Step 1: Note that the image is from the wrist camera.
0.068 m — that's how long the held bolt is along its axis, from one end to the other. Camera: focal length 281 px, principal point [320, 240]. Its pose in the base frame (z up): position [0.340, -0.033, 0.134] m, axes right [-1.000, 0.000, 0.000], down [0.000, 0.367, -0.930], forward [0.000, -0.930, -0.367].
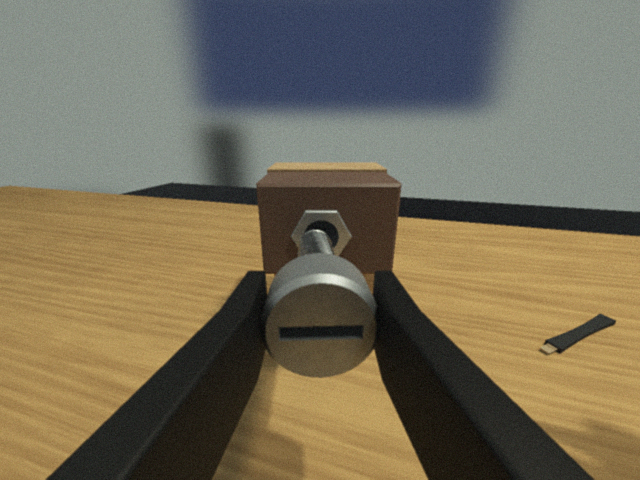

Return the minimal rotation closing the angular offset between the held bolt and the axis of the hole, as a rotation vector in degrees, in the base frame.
[-4, 0, -2]
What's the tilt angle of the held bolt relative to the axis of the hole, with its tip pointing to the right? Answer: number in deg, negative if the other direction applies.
-2.1
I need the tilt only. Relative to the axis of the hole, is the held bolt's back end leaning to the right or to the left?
Right
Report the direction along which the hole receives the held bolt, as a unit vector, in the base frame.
[0.00, -1.00, 0.00]
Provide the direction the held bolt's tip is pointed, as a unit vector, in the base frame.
[0.04, -1.00, -0.07]
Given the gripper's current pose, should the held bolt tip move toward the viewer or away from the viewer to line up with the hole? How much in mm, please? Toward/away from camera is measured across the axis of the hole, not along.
Toward, 2.9 mm
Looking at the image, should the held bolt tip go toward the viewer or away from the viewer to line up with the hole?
Toward
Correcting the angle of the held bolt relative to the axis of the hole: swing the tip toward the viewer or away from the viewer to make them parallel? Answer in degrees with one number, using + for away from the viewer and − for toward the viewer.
-4.1
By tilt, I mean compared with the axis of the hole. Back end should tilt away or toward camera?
away
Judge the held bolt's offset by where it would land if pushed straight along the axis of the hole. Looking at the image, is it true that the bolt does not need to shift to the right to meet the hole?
No
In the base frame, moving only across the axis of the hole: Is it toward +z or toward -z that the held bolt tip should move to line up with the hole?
+z
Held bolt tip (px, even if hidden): [315, 245]
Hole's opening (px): [321, 237]
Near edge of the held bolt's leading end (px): [315, 230]
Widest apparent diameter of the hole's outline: 35 px
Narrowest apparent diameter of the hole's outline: 33 px
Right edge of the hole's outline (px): [338, 237]
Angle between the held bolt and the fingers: 4.6 deg
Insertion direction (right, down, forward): [0.00, -0.37, 0.93]
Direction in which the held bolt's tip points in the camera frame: [-0.04, -0.30, 0.95]
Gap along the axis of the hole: 3.1 mm
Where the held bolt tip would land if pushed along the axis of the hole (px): [315, 242]
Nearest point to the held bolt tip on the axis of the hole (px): [321, 239]
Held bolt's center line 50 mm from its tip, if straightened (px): [312, 306]
